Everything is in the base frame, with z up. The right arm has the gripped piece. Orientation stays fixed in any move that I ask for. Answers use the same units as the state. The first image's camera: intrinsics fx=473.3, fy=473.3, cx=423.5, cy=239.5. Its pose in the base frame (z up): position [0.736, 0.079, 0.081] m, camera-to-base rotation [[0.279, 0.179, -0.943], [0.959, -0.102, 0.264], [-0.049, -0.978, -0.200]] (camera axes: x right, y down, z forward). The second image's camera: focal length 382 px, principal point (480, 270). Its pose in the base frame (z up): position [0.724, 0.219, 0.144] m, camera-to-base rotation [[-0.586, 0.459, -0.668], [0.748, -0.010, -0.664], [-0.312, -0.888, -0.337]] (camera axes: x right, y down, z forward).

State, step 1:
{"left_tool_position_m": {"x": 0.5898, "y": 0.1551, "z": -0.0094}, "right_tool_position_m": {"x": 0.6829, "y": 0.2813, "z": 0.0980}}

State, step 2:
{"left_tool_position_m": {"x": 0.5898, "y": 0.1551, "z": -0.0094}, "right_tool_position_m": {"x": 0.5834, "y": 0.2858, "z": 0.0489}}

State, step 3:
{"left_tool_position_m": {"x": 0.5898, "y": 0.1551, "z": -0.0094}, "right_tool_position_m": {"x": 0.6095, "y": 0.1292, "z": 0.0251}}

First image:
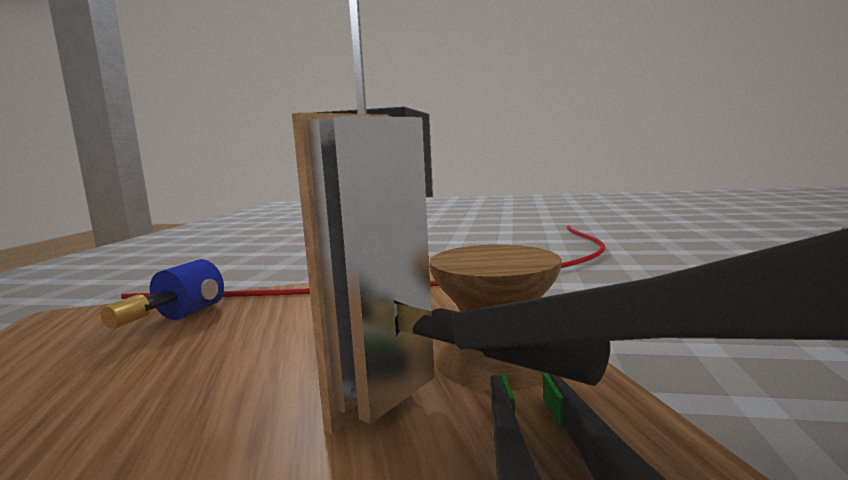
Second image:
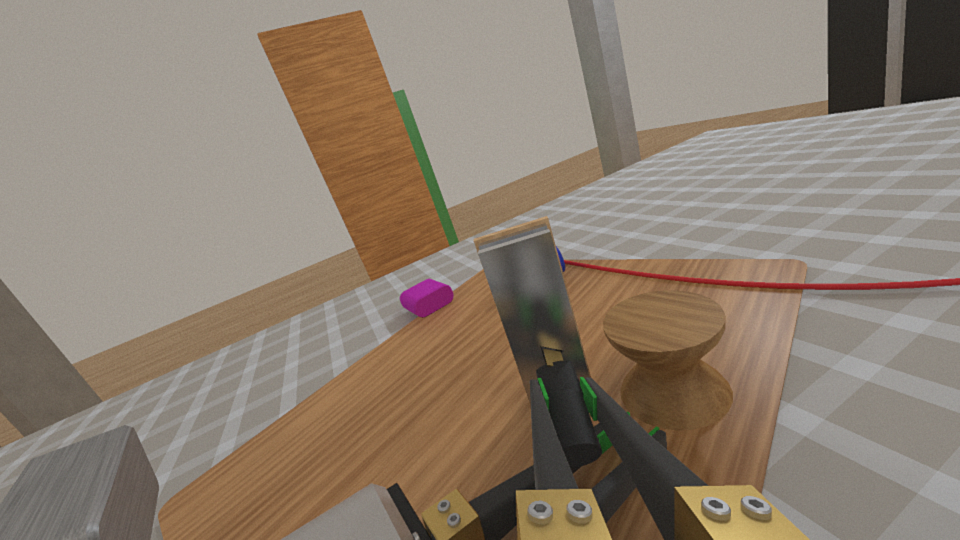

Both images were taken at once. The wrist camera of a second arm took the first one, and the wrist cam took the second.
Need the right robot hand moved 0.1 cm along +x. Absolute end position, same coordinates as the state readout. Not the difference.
{"x": 0.6105, "y": 0.1292, "z": 0.0251}
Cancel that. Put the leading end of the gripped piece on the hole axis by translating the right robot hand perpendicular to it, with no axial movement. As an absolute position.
{"x": 0.6095, "y": 0.1292, "z": 0.0248}
